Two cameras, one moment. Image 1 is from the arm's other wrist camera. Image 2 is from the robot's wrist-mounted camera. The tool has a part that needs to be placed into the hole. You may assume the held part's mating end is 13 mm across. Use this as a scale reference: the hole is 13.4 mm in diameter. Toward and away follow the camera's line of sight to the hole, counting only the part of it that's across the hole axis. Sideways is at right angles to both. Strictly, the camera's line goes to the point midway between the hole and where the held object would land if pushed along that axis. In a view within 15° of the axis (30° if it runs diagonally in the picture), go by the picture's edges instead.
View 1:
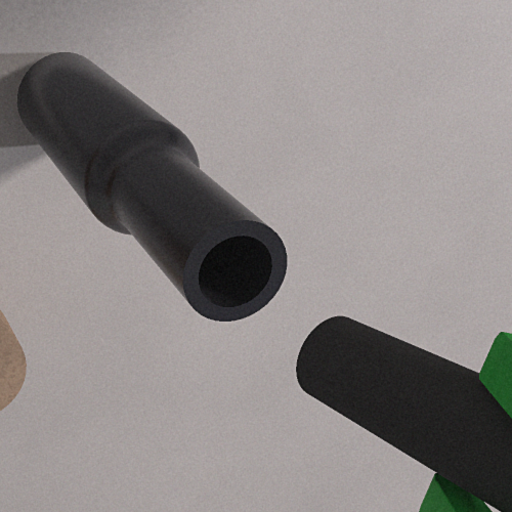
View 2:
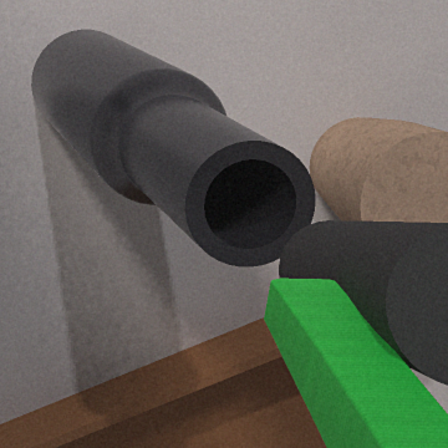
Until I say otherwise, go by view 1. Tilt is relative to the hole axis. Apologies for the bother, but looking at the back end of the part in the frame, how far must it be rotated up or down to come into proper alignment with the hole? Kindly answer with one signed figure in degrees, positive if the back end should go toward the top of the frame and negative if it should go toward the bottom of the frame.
-14°

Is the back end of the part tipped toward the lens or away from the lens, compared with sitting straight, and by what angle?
Away from the lens, 7°

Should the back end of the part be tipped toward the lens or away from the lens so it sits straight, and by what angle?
Toward the lens, 7°
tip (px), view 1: [329, 356]
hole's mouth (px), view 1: [235, 272]
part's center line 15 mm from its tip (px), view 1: [414, 400]
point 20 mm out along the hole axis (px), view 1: [288, 325]
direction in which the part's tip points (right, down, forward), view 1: [-0.45, -0.30, 0.84]
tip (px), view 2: [332, 271]
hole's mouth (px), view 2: [250, 204]
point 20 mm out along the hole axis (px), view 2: [303, 243]
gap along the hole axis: 32 mm
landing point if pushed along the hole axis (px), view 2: [242, 204]
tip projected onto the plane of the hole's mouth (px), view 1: [237, 265]
